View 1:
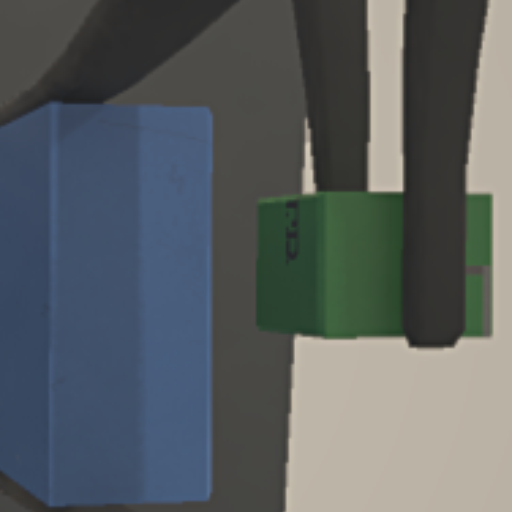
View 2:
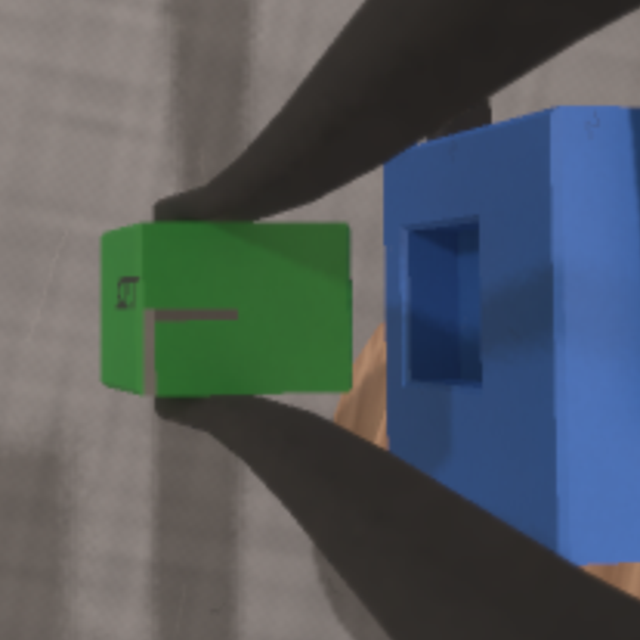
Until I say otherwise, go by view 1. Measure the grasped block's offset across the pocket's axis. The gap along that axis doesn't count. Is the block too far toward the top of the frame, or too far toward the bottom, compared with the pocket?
Too far toward the top
